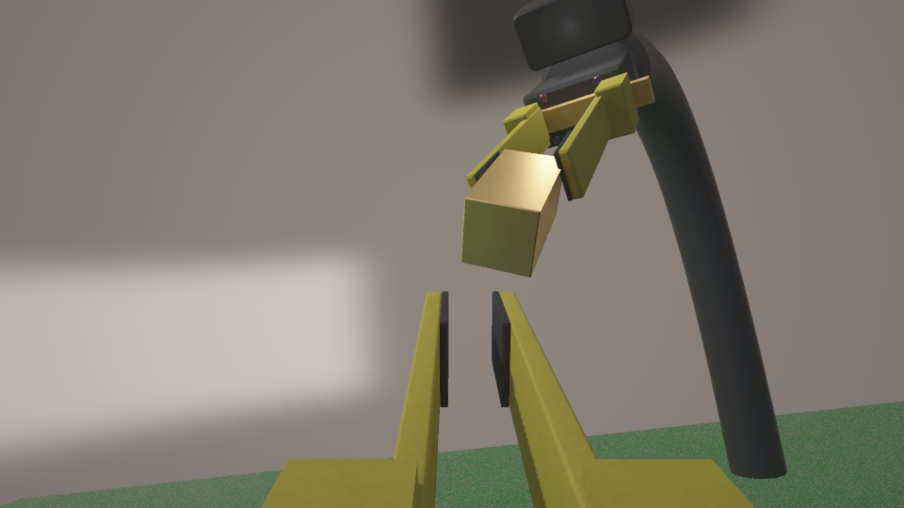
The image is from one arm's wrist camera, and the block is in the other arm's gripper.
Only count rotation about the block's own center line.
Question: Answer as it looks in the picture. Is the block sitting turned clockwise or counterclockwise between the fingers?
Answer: clockwise
